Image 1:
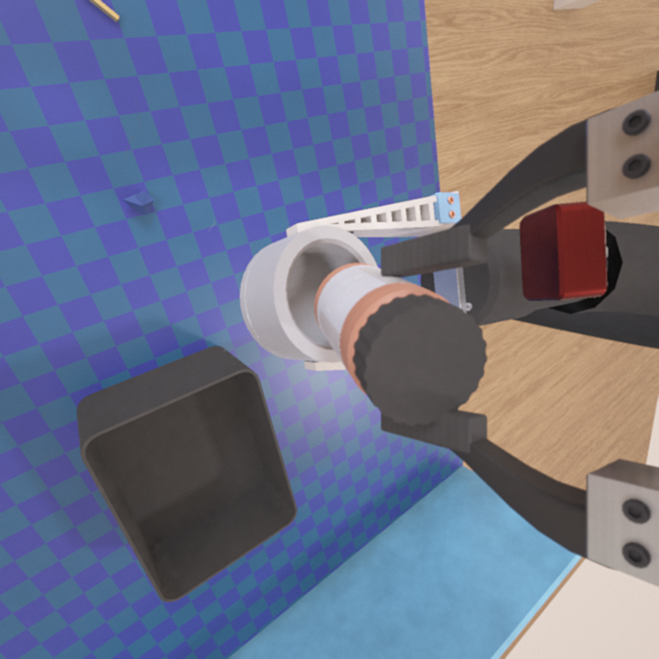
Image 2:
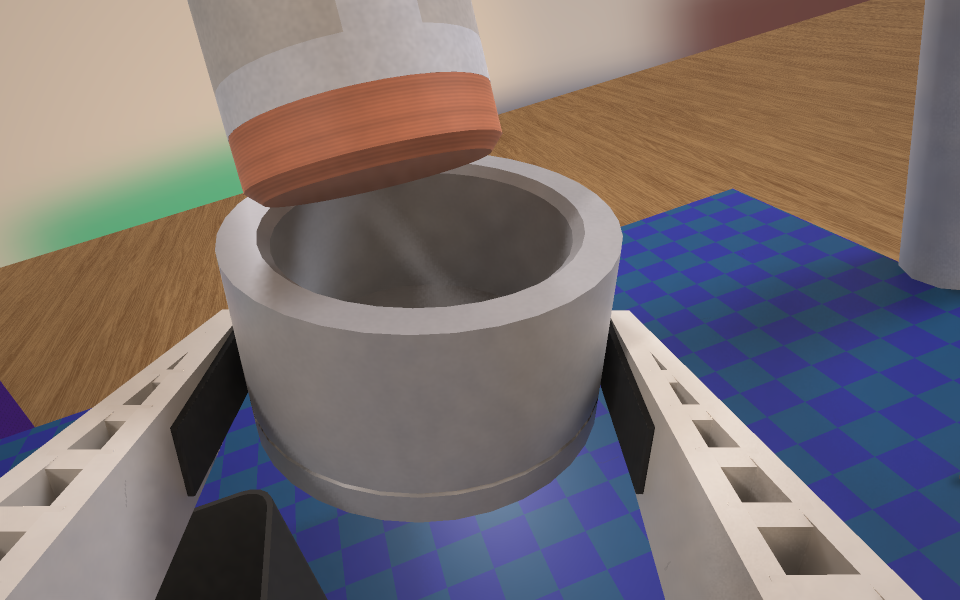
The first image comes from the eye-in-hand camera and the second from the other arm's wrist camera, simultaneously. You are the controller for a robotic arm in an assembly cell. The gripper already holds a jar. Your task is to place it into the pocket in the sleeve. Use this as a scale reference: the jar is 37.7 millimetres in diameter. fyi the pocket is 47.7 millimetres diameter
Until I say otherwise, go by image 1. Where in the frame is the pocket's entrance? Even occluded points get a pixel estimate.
[334, 294]
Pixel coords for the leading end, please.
[354, 304]
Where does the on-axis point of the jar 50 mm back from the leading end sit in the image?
[395, 339]
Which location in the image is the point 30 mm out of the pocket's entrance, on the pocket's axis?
[379, 287]
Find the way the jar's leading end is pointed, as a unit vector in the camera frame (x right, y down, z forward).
[-0.20, -0.31, 0.93]
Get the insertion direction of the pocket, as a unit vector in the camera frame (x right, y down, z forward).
[-0.59, 0.00, 0.81]
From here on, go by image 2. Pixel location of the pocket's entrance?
[423, 219]
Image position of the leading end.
[380, 179]
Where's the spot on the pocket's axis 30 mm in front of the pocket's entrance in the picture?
[416, 15]
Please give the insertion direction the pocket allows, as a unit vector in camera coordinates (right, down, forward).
[-0.02, 0.84, 0.54]
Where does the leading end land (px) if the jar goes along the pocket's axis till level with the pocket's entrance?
[383, 231]
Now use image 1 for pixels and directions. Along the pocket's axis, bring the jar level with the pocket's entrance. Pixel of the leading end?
[343, 306]
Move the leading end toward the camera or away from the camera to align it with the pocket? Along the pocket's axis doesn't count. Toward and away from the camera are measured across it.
toward
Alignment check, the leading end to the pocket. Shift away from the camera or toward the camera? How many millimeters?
toward, 4 mm
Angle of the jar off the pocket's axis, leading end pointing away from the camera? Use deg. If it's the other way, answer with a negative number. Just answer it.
26.2
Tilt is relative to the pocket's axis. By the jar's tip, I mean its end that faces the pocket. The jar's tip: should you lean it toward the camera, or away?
toward
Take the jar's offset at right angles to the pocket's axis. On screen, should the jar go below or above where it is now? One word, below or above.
above
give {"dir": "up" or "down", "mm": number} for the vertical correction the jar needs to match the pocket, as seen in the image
{"dir": "up", "mm": 6}
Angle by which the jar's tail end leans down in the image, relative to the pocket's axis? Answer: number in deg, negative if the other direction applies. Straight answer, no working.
14.2
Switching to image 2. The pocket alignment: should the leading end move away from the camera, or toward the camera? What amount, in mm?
away, 4 mm
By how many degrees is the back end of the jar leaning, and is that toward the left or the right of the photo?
11.6°, toward the left.
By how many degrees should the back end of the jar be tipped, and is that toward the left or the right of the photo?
11.6°, toward the right.
